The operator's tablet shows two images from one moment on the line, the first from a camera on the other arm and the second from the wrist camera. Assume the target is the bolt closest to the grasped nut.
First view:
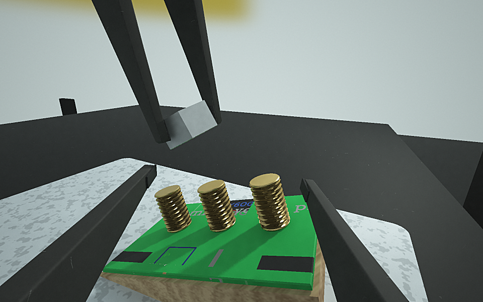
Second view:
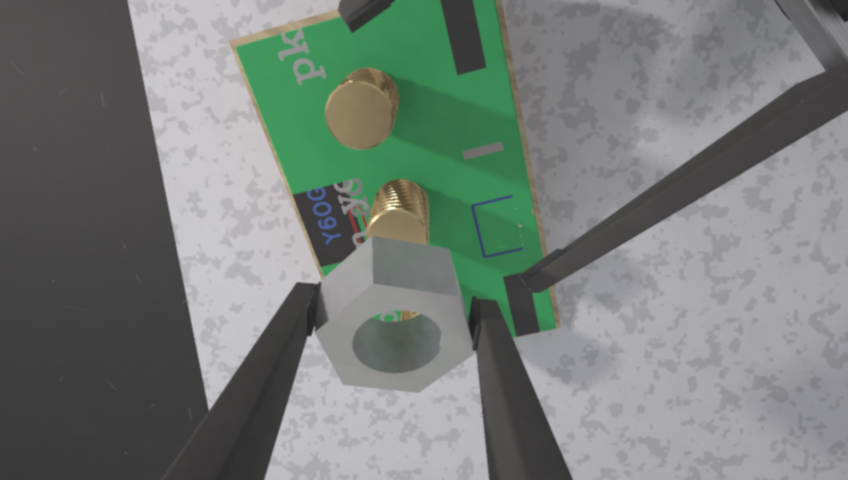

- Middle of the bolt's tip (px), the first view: (210,185)
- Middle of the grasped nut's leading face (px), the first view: (195,136)
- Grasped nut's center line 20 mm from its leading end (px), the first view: (182,113)
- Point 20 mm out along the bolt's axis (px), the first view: (203,162)
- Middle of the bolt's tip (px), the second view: (397,238)
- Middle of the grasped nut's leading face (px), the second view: (394,292)
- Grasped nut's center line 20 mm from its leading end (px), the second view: (397,342)
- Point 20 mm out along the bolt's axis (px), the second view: (394,263)
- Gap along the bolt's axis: 41.9 mm
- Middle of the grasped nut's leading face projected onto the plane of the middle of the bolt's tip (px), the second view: (400,235)
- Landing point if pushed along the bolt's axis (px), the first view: (210,186)

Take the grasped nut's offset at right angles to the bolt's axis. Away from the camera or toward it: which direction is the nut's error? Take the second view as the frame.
Toward the camera.

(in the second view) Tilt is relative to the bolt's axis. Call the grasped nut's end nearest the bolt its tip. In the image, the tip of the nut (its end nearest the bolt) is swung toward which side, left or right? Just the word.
left

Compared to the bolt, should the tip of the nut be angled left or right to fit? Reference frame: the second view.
Right.

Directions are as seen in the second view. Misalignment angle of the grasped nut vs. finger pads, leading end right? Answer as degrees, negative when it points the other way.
-7

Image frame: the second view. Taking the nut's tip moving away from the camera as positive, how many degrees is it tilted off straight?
-11°

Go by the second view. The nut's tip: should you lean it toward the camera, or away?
away

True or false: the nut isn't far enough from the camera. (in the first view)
True
